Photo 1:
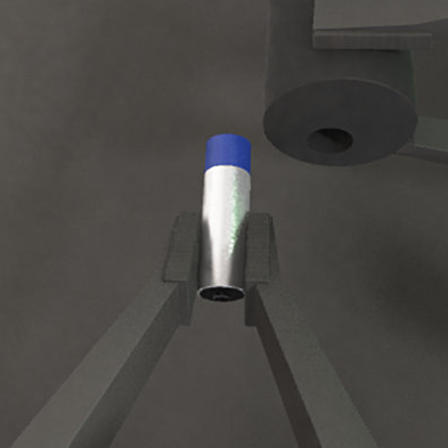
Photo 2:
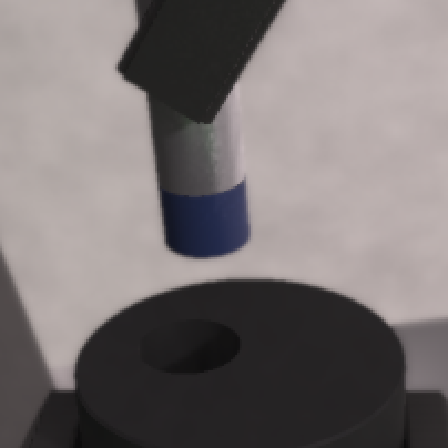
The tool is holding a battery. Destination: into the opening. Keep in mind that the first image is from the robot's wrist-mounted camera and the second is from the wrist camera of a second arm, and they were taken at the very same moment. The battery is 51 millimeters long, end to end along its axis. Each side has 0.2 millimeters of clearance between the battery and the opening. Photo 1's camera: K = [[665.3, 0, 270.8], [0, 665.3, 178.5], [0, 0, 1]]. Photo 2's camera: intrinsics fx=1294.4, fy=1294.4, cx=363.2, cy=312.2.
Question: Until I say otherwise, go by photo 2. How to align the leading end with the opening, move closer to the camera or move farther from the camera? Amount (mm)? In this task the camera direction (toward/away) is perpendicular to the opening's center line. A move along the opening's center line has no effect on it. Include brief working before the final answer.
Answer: Photo 2: leading end at (207, 239), opening at (189, 345)
Photo 1: leading end at (228, 144), opening at (330, 141)
Let g be the gap along the axis, d the offset away from photo 2's camera, and s the offset to the right in photo 2
s ≈ 3.8 mm
In photo 2 it looks 17.4 mm out along the axis: 0.85 g + 0.53 d - 0.01 s = 17.4
In photo 1 it looks -32.3 mm across the axis (right is positive): -0.99 d - 0.13 s = -32.3
Solving: g = 0.5 mm, d = 32.1 mm
So: closer, 32.1 mm

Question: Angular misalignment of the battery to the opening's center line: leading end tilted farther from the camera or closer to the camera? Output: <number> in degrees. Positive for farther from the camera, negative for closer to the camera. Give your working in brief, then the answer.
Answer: If it were straight, the battery would be seen about 63° from end-on
It's seen about 62° from end-on
Its tail end leans 63 - 62 = 1° closer to the camera, so its leading end points farther from the camera
So: 1

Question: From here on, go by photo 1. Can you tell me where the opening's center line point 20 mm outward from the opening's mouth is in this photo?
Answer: (330, 196)

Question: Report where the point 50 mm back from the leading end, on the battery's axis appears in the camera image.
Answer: (221, 294)

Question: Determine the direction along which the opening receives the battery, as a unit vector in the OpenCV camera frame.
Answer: [0.03, -0.86, 0.50]

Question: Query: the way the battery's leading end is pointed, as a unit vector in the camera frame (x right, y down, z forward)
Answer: [0.01, -0.88, 0.47]

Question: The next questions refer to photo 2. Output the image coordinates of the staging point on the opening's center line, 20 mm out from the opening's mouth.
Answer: (181, 222)

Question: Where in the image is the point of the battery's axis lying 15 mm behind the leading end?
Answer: (199, 157)

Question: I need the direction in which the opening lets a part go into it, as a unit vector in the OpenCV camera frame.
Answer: [-0.01, 0.86, 0.51]

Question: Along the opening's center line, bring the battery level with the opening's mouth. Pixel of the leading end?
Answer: (208, 241)

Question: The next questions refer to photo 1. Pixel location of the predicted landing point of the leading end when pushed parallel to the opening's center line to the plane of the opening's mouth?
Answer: (229, 143)

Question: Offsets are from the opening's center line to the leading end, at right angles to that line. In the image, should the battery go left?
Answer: No

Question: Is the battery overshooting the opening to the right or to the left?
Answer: left
